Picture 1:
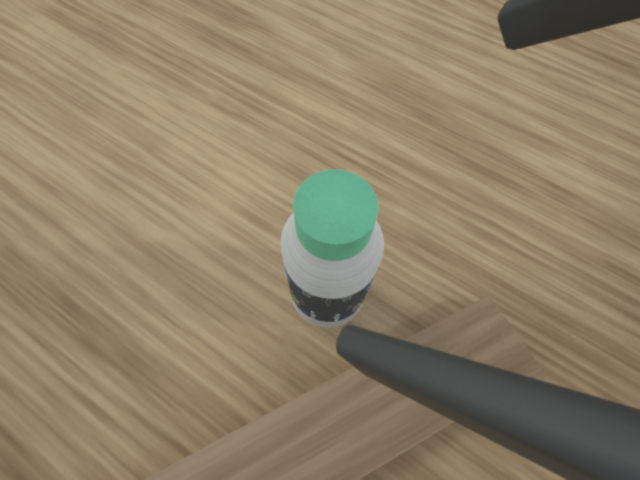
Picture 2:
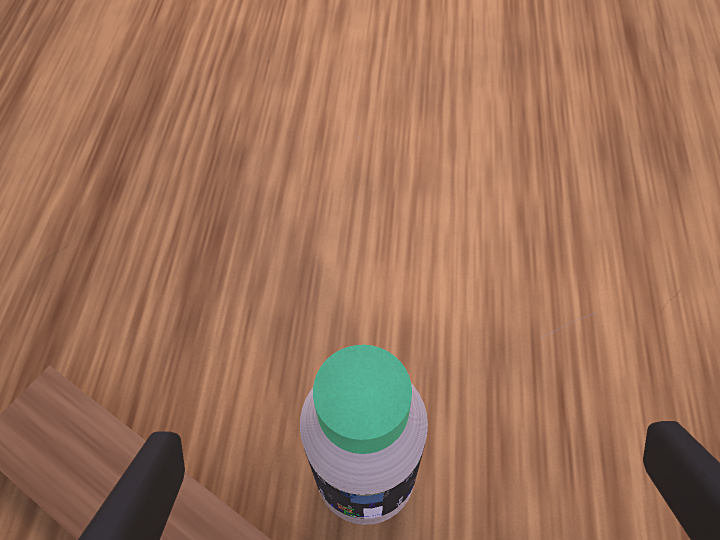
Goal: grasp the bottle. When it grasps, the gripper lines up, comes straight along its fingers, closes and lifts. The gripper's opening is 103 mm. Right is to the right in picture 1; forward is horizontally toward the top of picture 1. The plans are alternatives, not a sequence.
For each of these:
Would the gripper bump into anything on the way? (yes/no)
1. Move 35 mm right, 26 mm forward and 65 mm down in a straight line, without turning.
no
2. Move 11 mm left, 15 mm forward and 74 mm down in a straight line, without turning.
no
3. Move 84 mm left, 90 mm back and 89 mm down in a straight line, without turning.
yes
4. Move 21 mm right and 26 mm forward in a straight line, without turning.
no
